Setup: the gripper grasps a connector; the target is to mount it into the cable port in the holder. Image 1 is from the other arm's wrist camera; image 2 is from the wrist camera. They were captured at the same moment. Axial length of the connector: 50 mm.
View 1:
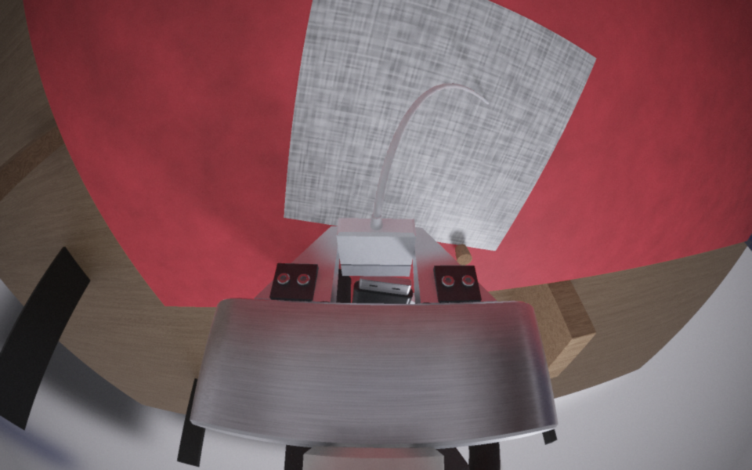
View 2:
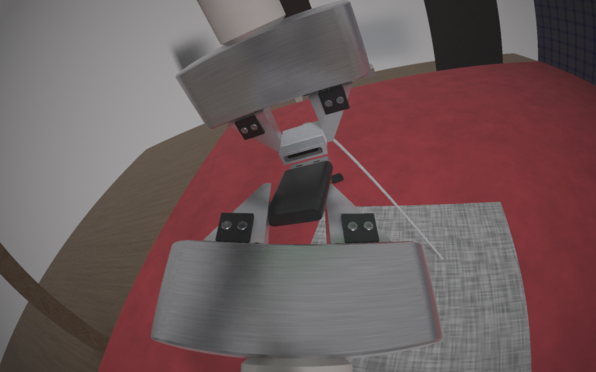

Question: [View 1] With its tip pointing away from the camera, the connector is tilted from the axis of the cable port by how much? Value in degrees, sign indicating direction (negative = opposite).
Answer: +10
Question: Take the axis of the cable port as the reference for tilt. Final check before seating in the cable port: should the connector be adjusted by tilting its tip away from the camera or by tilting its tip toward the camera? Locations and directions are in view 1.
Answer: It should be adjusted by tilting its tip 10° toward the camera.
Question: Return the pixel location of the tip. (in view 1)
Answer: (386, 279)
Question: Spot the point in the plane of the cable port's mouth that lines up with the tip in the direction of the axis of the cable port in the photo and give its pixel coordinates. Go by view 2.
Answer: (310, 152)
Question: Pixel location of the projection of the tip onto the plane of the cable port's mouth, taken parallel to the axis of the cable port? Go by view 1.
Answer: (386, 267)
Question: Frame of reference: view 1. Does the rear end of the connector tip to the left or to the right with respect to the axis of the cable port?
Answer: Left
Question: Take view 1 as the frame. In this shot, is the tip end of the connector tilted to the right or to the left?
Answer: It's tilted to the right.
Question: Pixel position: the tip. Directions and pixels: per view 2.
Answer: (310, 163)
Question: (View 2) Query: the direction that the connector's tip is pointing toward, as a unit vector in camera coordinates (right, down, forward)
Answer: [0.22, -0.63, 0.75]
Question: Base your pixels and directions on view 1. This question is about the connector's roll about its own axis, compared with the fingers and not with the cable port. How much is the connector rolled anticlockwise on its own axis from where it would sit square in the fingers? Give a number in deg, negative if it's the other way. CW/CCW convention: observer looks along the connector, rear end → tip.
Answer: +25
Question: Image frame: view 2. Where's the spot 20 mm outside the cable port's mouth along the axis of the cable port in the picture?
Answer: (301, 174)
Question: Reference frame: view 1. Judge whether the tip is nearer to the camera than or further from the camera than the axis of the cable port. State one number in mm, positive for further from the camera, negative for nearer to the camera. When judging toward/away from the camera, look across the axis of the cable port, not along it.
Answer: +0.3
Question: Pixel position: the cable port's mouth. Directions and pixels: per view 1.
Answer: (375, 267)
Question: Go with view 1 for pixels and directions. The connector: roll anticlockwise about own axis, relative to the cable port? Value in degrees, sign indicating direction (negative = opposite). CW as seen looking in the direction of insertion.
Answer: +4
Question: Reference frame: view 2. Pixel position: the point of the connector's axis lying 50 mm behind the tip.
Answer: (292, 217)
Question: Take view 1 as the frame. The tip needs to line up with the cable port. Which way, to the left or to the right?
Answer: Left
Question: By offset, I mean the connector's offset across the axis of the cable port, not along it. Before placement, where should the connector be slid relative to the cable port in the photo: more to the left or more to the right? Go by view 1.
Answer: It should be slid more to the left.
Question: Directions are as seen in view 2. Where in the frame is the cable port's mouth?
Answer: (302, 154)
